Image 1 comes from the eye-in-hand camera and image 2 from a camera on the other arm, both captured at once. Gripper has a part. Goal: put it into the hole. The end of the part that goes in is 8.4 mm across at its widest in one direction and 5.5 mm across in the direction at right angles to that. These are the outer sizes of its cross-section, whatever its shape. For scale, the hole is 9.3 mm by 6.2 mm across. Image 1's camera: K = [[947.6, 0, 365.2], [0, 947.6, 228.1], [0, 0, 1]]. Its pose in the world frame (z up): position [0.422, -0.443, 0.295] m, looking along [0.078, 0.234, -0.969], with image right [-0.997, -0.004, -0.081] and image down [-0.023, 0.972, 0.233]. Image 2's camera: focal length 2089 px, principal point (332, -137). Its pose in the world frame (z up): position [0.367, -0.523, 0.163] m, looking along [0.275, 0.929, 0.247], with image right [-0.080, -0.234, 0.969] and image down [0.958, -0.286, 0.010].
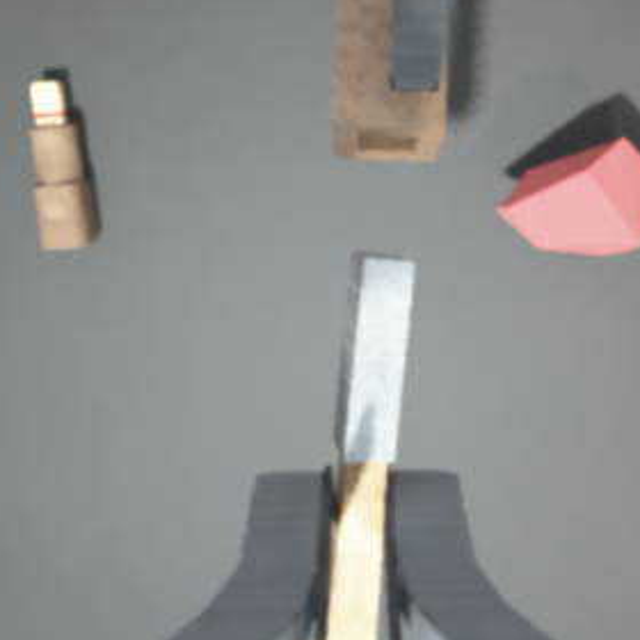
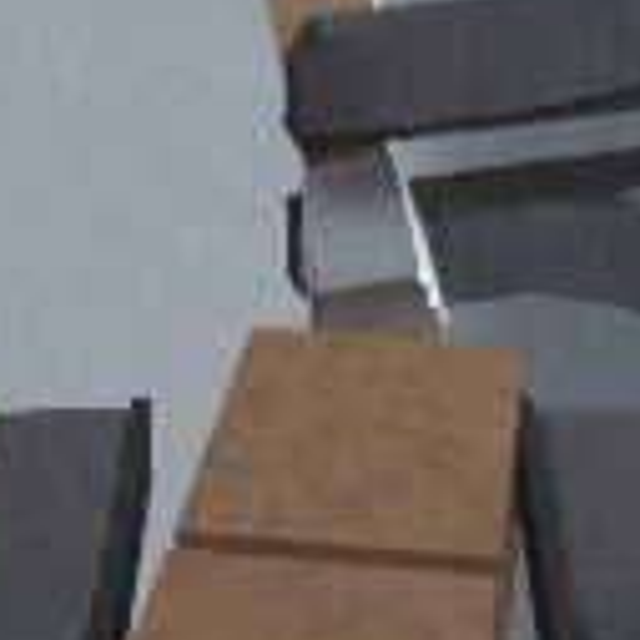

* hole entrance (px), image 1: (385, 144)
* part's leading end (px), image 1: (383, 256)
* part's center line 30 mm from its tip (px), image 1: (355, 528)
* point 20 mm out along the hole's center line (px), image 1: (380, 331)
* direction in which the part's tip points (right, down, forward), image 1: [0.10, -0.99, -0.05]
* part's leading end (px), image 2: (377, 323)
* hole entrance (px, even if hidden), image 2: (386, 431)
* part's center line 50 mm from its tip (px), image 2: (333, 73)
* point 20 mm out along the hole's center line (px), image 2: (424, 266)
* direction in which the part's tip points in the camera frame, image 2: [0.05, 0.20, -0.98]
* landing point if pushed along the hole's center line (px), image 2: (349, 426)
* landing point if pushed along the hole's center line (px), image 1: (386, 149)

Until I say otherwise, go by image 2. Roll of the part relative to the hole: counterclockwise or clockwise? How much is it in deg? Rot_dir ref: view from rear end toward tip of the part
clockwise, 10.4°

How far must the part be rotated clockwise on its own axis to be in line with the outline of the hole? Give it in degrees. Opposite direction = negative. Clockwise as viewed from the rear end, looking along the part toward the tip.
-10.4

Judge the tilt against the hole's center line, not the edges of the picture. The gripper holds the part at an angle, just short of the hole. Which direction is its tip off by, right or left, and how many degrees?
Right, 10.2 degrees

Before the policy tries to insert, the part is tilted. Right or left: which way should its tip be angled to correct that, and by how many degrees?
Left, 10.2 degrees

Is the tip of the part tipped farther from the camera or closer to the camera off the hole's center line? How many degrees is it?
closer, 6.1°

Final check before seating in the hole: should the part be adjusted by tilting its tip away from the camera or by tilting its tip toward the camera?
It should be adjusted by tilting its tip 6.1° away from the camera.

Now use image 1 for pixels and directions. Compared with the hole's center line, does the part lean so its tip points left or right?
right

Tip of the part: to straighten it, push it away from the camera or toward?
Away

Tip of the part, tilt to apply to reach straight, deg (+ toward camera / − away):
-11.2°
